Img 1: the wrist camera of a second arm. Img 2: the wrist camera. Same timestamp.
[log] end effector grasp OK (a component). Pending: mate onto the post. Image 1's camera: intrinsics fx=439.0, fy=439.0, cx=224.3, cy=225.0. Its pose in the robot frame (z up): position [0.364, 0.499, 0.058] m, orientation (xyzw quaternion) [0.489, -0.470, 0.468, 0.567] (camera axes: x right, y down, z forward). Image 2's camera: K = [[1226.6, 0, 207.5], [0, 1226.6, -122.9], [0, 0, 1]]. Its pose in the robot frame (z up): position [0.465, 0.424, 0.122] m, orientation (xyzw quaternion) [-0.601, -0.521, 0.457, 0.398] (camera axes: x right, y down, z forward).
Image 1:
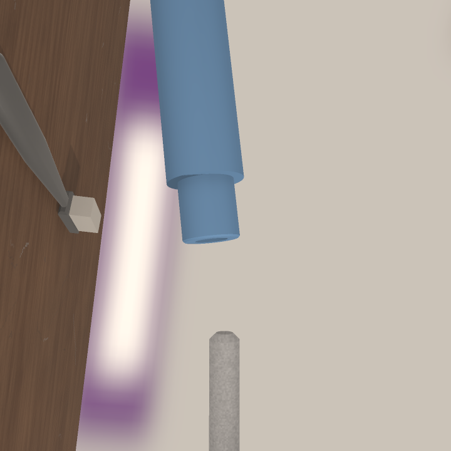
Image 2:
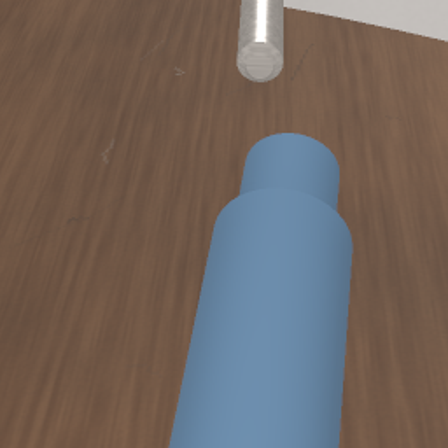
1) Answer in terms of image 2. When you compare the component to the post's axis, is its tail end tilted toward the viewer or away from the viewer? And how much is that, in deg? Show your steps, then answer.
Leading end at [292, 168]
30 mm back along its center line: [256, 432]
If it were straight, that would be at [293, 404]
The difference has a component of 33.1 px away from the viewer
At about 9.88 px/mm, that's 33.1 / 9.88 = 3.4 mm
Its tail end leans asin(3.4 / 30) = 7° that way, so its leading end points toward the viewer
So: away, 7 degrees
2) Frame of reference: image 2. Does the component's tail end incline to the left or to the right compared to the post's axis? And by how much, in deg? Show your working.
Leading end at [292, 168]
30 mm back along its center line: [256, 432]
If it were straight, that would be at [293, 404]
The difference has a component of 36.7 px to the left
At about 13.08 px/mm, that's 36.7 / 13.08 = 2.8 mm
Its tail end leans asin(2.8 / 30) = 5° that way, so its leading end points to the right
So: left, 5 degrees
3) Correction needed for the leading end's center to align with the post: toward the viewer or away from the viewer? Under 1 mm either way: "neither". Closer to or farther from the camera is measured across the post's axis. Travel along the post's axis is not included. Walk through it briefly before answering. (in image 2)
Image 2: leading end at [292, 168], post at [259, 67]
Image 1: leading end at [211, 240], post at [224, 332]
Let g be the gap along the axis, d the offset away from image 2's camera, and s the offset to the right in image 2
s ≈ 3.6 mm
In image 2 it looks 9.6 mm out along the axis: 0.52 g + 0.86 d - 0.02 s = 9.6
In image 1 it looks 14.5 mm out along the axis: 0.98 g + 0.01 d - 0.2 s = 14.5
Solving: g = 15.5 mm, d = 1.9 mm
So: toward
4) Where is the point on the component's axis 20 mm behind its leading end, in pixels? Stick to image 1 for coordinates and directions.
[199, 122]
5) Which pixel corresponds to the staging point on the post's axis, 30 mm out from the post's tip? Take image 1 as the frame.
[224, 155]
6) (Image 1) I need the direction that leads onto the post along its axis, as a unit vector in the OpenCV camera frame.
[0.00, 1.00, -0.03]
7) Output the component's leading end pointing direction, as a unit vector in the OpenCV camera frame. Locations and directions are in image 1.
[0.10, 0.99, -0.13]
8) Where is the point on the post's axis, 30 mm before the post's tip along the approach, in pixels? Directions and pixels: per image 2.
[252, 247]
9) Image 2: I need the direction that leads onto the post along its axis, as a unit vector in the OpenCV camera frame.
[0.06, -0.38, 0.92]
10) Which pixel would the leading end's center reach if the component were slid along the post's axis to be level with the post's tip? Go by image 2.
[292, 83]
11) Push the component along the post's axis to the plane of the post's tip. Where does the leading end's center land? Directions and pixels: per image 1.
[211, 337]
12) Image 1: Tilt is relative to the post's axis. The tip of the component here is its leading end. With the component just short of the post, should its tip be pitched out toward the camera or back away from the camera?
Back away from the camera
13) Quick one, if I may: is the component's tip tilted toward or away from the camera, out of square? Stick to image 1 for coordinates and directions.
Toward
